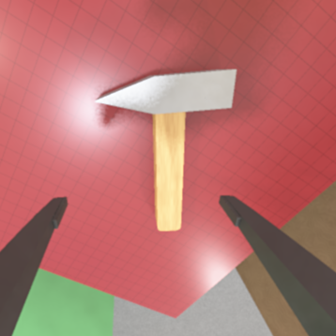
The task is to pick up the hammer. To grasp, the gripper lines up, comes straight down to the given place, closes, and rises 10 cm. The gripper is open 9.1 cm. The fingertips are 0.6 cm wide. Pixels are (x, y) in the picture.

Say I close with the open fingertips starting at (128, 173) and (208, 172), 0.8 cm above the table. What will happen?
It swings in the fingers, since they grip too far from its center of mass.
